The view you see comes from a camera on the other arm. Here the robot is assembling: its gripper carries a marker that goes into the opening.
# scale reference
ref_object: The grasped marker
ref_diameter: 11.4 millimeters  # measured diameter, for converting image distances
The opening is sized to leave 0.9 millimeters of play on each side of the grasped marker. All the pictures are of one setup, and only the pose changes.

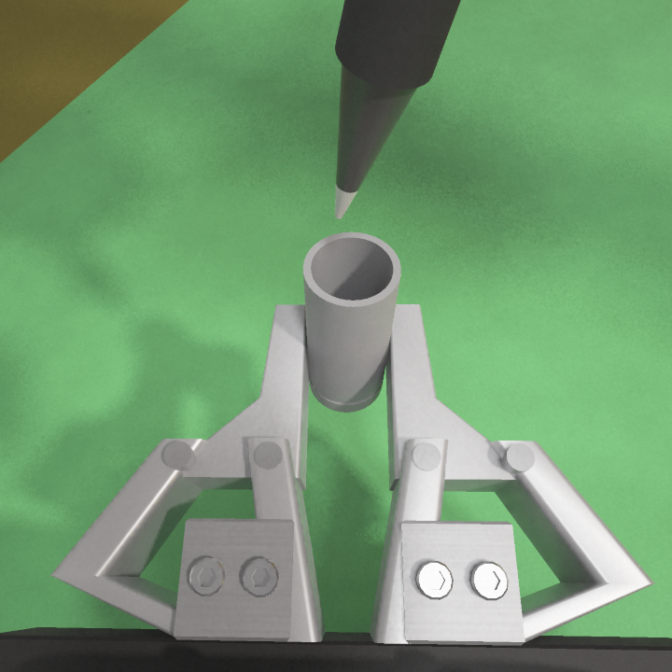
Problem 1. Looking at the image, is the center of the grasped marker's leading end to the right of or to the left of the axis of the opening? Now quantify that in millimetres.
Left, 2 mm
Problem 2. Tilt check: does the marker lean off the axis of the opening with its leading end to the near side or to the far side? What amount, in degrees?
0.0°
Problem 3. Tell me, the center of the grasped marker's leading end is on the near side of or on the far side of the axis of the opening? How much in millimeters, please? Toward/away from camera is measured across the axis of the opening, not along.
Far side, 2 mm
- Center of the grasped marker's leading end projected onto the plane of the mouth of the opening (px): (337, 259)

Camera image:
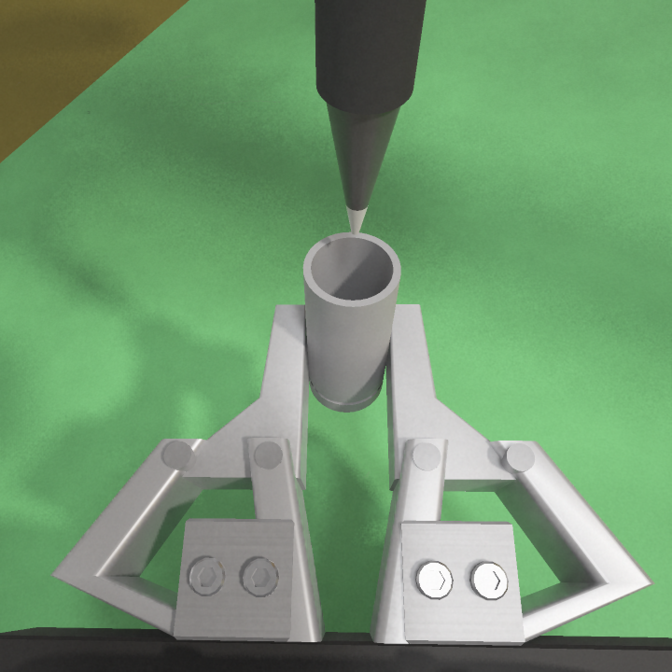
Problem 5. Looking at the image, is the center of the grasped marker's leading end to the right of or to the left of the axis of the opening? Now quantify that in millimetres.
0 mm
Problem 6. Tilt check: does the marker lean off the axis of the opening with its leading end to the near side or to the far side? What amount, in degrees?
Far side, 0.9°
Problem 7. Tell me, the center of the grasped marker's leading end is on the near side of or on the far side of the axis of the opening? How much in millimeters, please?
Far side, 2 mm
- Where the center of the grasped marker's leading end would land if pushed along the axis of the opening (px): (353, 257)

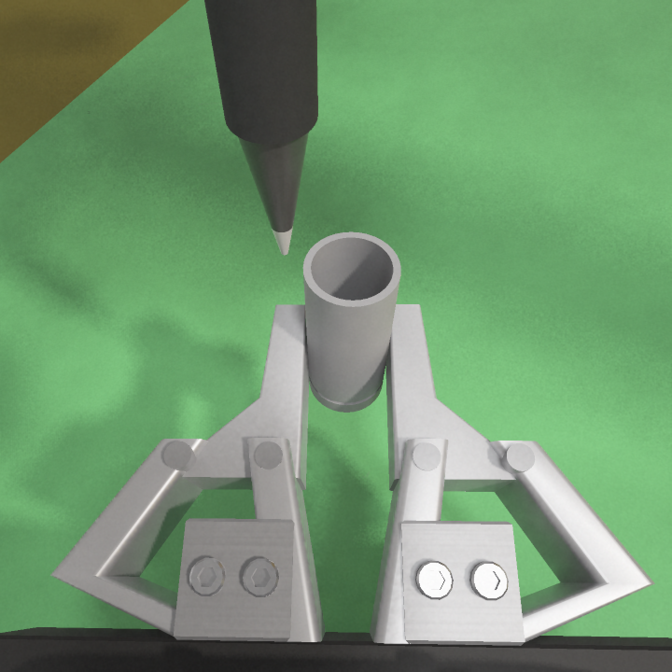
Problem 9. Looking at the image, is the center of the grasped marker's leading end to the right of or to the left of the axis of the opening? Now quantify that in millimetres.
Left, 11 mm
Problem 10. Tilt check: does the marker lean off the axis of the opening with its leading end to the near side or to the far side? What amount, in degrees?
0.0°
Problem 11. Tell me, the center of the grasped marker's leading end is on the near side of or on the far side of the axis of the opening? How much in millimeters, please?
Far side, 2 mm
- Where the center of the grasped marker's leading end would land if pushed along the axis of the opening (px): (285, 260)

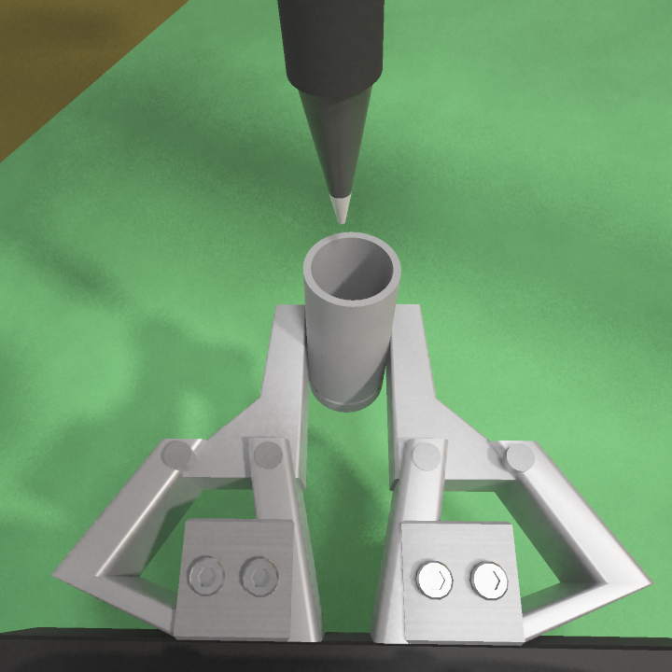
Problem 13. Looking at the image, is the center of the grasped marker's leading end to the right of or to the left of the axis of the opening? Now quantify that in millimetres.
Left, 2 mm
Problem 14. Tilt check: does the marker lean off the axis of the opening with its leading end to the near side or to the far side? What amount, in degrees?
Near side, 0.1°
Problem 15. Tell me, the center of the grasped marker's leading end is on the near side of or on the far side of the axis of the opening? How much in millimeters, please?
Far side, 4 mm
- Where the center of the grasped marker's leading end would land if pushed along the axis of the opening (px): (340, 249)

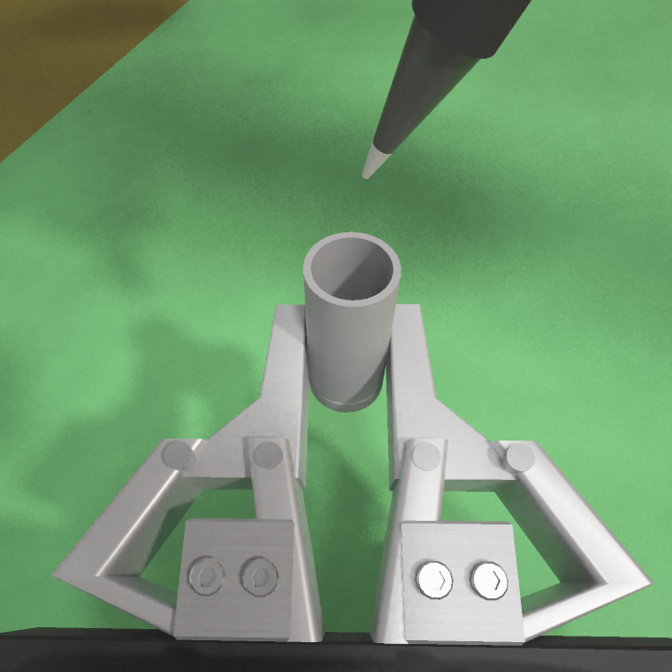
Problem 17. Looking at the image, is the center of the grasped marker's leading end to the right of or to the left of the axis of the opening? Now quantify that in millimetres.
Right, 1 mm
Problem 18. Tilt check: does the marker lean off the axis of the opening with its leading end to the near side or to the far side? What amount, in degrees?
Far side, 0.8°
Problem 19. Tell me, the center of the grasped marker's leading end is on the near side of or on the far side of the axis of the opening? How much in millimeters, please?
Far side, 8 mm
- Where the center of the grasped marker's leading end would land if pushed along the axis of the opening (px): (361, 232)
